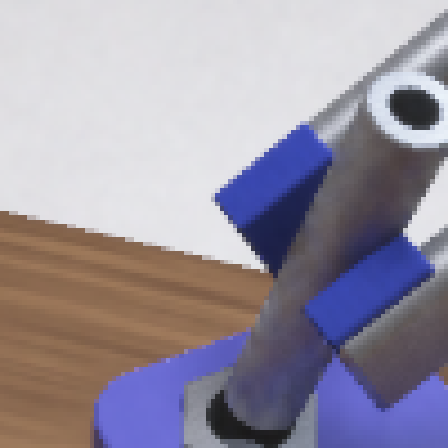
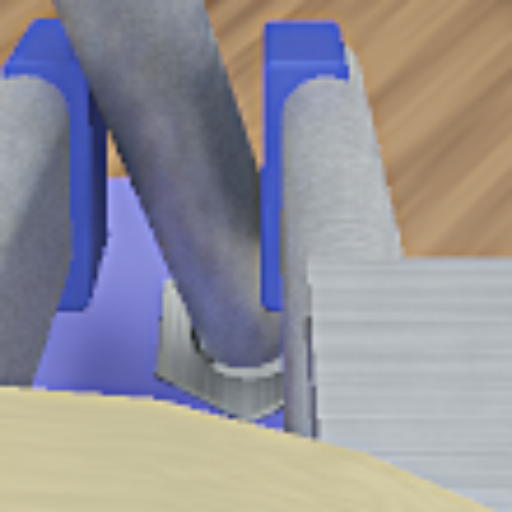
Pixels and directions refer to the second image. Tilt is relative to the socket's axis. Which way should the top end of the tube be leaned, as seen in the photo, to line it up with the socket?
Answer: Right
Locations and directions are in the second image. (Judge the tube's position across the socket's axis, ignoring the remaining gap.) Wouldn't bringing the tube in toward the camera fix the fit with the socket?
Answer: No
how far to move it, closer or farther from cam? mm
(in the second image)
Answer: farther, 2 mm
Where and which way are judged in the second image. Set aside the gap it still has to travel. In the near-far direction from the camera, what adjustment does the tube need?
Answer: Move it farther from the camera.
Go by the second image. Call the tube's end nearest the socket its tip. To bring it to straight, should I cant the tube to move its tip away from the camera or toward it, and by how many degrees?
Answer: Tip toward the camera, 3.2°
